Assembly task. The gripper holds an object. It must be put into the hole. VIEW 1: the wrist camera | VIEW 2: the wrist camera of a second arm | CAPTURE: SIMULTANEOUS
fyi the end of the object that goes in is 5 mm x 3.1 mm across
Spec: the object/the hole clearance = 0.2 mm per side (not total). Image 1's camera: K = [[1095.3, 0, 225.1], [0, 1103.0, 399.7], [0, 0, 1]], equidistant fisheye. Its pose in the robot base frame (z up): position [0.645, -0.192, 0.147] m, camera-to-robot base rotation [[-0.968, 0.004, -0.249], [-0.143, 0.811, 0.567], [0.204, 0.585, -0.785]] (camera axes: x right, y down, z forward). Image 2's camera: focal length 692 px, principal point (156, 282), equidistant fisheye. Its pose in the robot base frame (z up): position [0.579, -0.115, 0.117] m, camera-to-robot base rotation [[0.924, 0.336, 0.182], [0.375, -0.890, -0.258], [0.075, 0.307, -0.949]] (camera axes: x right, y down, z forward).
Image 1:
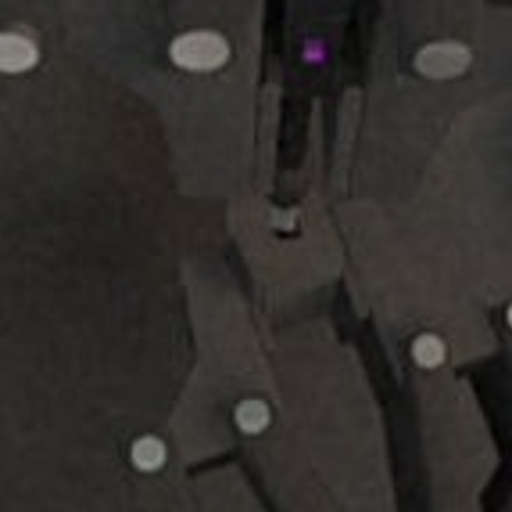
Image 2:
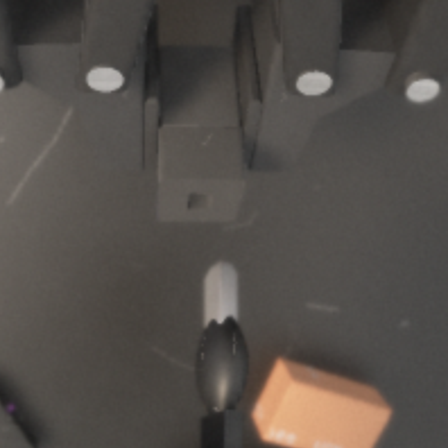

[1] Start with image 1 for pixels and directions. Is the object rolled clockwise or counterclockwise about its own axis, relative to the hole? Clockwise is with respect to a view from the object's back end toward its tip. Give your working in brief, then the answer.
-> Across its tip, its midline runs from (270, 217) to (287, 217)
Matched to the hole, that would run from (271, 220) to (286, 215)
So it's rolled about 21° clockwise
Final answer: Clockwise
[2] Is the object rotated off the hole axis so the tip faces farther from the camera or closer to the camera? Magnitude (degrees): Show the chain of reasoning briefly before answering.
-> If it were straight, the object would be seen about 24° from end-on
It's seen about 25° from end-on
Its back end leans 25 - 24 = 1° farther from the camera, so its tip points closer to the camera
Final answer: Closer, 1°
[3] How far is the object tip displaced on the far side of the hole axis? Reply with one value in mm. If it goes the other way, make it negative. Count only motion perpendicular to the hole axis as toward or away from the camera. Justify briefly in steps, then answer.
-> Image 1: tip at (279, 217), hole at (284, 224)
Image 2: tip at (222, 266), hole at (199, 201)
Let g be the gap along the axis, d the offset away from image 1's camera, and s the offset to the right in image 1
s ≈ -0.8 mm
In image 1 it looks 0.8 mm out along the axis: 0.4 g + 0.91 d + 0.01 s = 0.8
In image 2 it looks 8.9 mm out along the axis: 0.9 g + 0.38 d - 0.22 s = 8.9
Solving: g = 11.4 mm, d = -4.1 mm
Final answer: -4.1
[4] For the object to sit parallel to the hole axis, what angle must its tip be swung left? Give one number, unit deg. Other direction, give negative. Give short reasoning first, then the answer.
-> Tip at (279, 217)
30 mm back along its center line: (297, 93)
If it were straight, that would be at (285, 97)
The difference has a component of 11.3 px right
At about 9.85 px/mm, that's 11.3 / 9.85 = 1.1 mm
Its back end leans asin(1.1 / 30) = 2° that way, so its tip points left
Final answer: -2
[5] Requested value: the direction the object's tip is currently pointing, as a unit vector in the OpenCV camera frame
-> [-0.02, 0.27, 0.96]
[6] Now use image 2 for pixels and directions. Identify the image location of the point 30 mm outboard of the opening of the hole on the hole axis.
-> (205, 403)
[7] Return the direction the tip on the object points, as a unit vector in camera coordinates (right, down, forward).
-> [0.04, -0.94, 0.33]
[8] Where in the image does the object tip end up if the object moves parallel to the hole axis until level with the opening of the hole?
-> (218, 191)
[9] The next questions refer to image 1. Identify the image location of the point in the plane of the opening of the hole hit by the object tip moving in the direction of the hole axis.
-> (277, 252)
